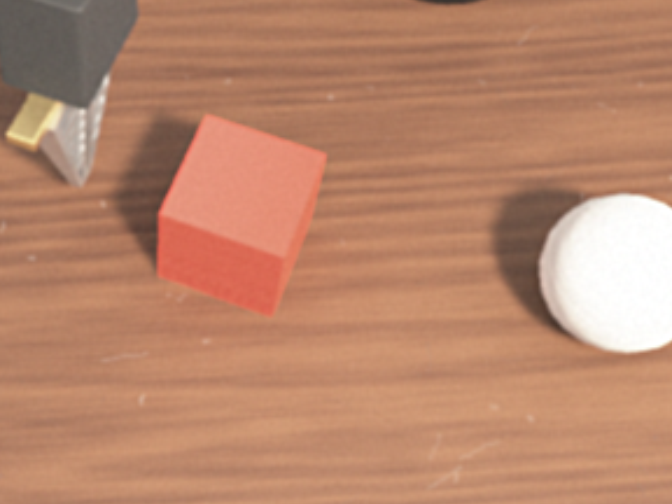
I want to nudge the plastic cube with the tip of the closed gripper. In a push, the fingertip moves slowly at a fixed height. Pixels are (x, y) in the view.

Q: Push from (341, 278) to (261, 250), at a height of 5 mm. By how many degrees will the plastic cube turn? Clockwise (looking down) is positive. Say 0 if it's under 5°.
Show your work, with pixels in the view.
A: In the view, it goes mostly left.
The center of mass is at (239, 217). Projected to the push's height, it's at (235, 242).
The push's line passes through the center of mass.
Pushing left, through the center of mass, slides it with almost no turn.
Answer: 0
